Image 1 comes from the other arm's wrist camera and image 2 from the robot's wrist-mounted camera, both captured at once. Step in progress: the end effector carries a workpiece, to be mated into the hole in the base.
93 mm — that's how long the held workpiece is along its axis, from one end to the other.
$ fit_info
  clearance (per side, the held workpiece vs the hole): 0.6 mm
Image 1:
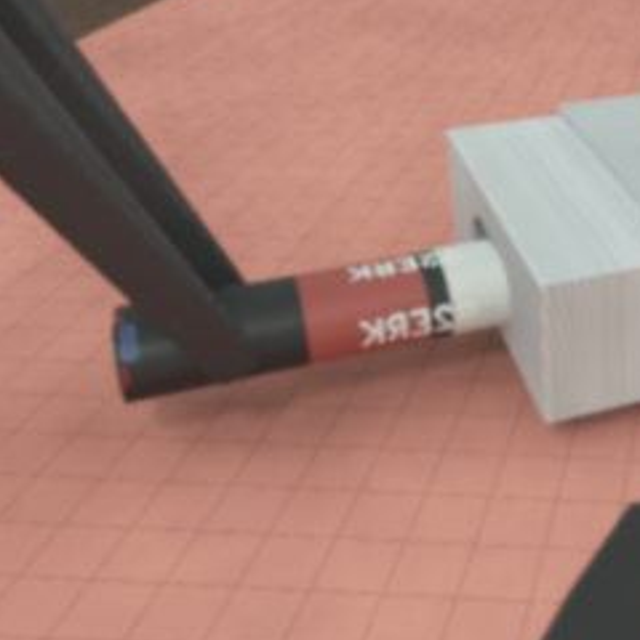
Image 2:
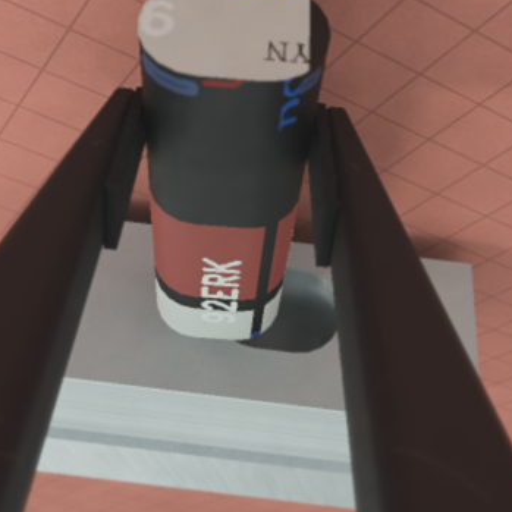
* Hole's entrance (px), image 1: [485, 257]
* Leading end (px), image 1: [496, 280]
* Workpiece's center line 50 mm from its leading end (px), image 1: [306, 318]
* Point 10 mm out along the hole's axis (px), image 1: [450, 263]
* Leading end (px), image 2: [218, 297]
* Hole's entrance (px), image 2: [278, 307]
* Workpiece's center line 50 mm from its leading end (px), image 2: [225, 182]
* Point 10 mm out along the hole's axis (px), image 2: [282, 288]
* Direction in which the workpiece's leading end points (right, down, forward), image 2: [-0.07, 0.62, 0.78]
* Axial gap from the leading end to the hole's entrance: 0.4 mm
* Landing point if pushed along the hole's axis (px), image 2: [218, 298]
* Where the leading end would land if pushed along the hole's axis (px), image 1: [497, 280]
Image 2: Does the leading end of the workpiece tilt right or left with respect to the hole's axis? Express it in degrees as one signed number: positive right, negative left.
1
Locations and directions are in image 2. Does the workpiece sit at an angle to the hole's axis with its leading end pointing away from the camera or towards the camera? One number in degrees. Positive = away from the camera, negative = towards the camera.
0
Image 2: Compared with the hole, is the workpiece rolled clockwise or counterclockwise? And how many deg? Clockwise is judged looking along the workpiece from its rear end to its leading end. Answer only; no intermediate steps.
Counterclockwise, 3°
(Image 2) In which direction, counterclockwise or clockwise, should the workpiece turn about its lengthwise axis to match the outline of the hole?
Clockwise
